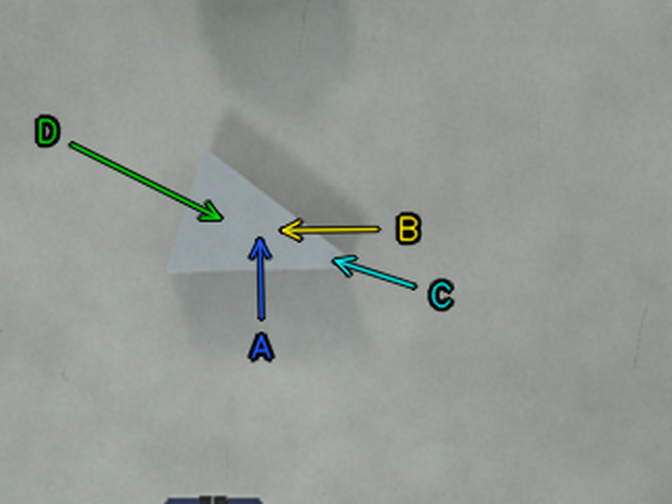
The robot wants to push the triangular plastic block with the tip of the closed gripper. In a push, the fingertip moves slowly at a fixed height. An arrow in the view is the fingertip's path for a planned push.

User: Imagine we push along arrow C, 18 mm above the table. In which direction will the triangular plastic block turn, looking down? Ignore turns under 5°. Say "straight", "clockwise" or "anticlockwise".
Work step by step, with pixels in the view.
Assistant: The push goes from (413, 286) to (336, 260).
In the view, it goes mostly left.
The center of mass is at (242, 231).
The push's line passes through the center of mass.
Pushing left, through the center of mass, slides it with almost no turn.
Answer: straight
